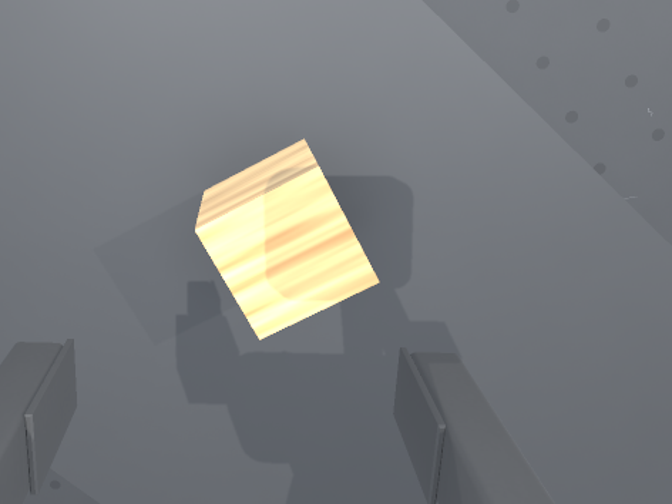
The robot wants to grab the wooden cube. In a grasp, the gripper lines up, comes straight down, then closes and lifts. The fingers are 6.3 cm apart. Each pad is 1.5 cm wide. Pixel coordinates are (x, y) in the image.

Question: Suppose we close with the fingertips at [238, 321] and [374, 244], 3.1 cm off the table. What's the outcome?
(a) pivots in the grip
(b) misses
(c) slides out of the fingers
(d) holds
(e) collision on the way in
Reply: d
